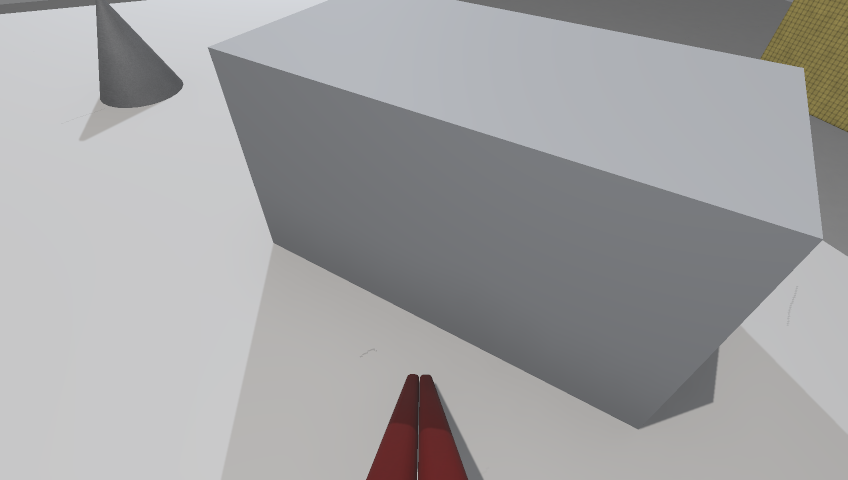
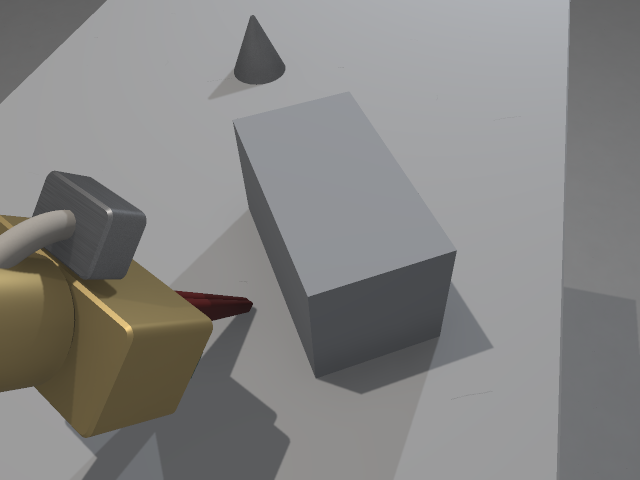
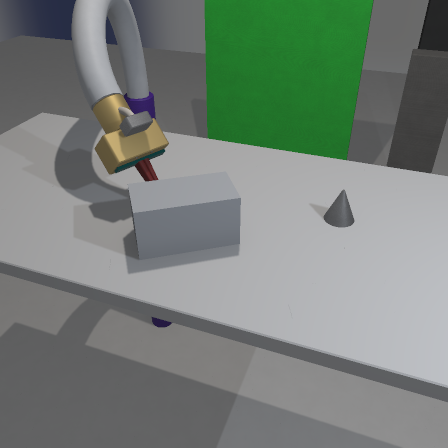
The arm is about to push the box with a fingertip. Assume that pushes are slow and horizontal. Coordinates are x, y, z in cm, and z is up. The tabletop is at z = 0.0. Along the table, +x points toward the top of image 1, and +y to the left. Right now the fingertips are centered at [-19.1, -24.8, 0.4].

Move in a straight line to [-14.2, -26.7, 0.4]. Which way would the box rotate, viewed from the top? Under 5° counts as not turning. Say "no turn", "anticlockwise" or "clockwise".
no turn

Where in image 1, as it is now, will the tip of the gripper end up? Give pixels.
[463, 281]

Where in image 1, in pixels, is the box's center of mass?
[484, 173]
